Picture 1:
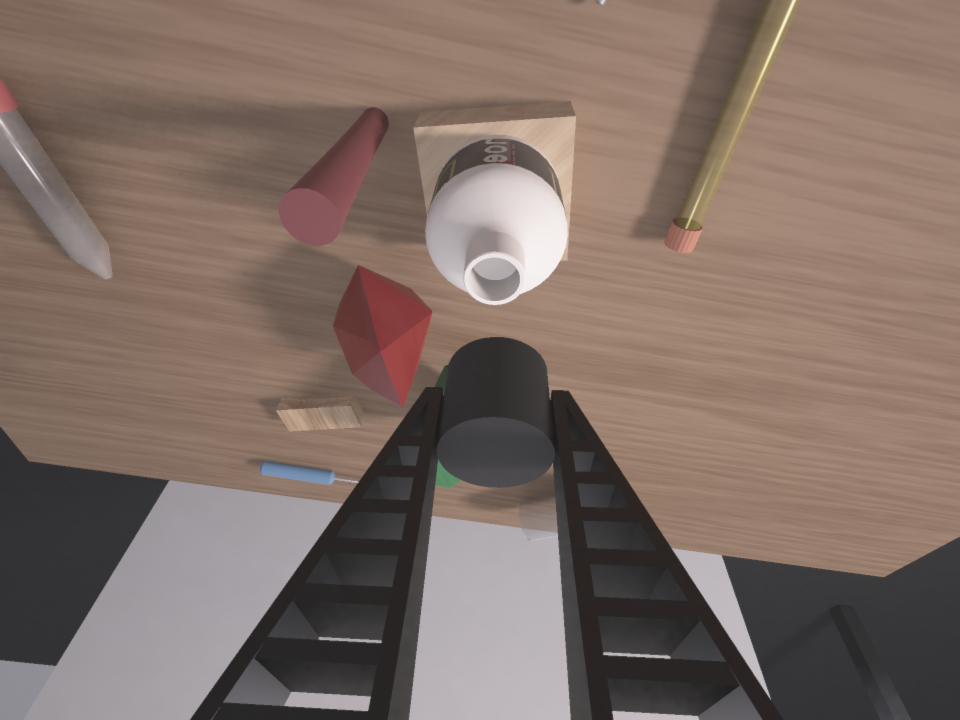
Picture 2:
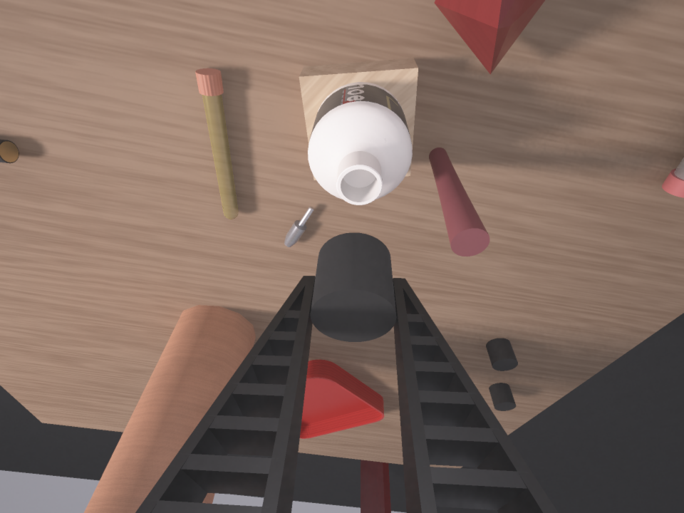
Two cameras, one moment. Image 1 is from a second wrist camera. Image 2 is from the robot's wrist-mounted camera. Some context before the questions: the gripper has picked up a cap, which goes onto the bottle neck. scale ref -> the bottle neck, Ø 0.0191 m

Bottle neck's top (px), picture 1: (494,280)
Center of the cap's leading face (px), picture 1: (497,374)
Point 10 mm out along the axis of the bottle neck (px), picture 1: (493,299)
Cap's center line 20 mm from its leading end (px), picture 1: (495,443)
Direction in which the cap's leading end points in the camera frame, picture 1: [0.05, -0.67, 0.74]
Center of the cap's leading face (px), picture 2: (354,260)
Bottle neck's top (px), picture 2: (359,186)
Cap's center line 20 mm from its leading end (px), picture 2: (353,309)
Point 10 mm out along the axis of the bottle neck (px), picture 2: (359,199)
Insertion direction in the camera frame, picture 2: [0.05, -0.67, 0.74]
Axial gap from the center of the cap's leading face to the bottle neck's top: 0.0422 m
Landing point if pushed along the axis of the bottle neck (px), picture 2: (355,190)
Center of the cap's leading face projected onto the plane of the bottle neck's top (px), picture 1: (499,275)
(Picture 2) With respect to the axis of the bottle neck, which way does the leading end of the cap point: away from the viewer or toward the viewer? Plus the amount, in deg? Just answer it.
0 degrees
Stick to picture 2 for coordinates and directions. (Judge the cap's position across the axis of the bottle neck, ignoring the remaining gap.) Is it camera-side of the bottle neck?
No.
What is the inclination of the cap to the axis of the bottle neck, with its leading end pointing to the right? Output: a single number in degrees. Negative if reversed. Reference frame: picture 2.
0
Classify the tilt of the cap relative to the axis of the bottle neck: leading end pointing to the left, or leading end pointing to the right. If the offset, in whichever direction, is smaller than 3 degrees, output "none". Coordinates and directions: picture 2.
none
